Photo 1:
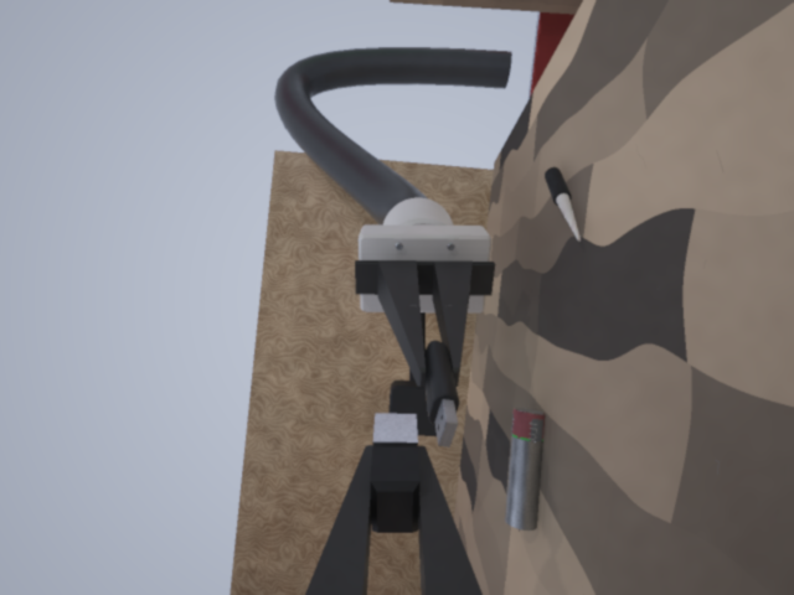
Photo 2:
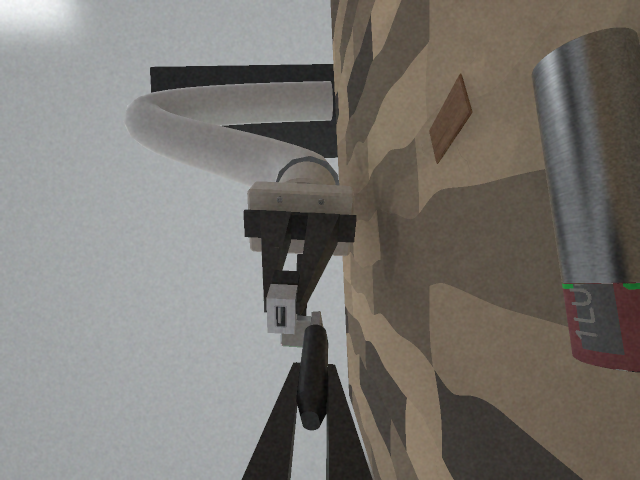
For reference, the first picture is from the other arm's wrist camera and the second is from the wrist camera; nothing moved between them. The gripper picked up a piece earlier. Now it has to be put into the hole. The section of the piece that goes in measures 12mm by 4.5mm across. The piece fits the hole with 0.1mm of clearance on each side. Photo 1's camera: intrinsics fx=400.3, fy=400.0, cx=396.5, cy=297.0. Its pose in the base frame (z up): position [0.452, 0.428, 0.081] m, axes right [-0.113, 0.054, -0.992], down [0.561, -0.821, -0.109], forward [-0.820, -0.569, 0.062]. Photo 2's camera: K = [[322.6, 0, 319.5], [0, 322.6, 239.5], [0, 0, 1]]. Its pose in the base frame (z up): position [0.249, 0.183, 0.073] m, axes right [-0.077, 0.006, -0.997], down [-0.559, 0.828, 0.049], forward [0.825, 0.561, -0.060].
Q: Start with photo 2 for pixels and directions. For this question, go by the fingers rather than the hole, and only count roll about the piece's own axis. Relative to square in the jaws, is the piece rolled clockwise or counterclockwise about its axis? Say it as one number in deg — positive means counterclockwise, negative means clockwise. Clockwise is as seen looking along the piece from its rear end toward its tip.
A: 11
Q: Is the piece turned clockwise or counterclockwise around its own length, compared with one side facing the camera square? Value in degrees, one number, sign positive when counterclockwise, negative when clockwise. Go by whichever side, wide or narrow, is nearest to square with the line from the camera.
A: 12
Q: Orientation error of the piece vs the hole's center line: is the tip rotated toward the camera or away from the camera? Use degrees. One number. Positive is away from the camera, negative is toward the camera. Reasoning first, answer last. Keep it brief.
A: Tip at [317, 320]
50 mm back along its center line: [311, 411]
If it were straight, that would be at [313, 409]
The difference has a component of 2.9 px away from the camera
At about 1.89 px/mm, that's 2.9 / 1.89 = 1.5 mm
Its rear end leans asin(1.5 / 50) = 2° that way, so its tip points toward the camera
So: -2
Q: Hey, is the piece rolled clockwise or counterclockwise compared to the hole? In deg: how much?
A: 11° counterclockwise
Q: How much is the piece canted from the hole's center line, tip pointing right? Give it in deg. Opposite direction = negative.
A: 1
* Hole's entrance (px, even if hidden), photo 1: [395, 437]
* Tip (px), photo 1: [448, 435]
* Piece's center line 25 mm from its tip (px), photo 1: [440, 389]
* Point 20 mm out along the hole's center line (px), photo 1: [395, 400]
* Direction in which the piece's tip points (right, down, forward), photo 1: [0.01, 0.45, -0.89]
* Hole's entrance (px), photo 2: [280, 316]
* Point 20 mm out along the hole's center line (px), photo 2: [274, 345]
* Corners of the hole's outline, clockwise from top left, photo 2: [276, 306], [285, 307], [285, 326], [276, 326]
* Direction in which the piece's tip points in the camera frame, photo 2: [0.04, -0.44, 0.89]
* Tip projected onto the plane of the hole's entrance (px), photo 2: [317, 320]
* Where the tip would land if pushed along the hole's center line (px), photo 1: [448, 435]
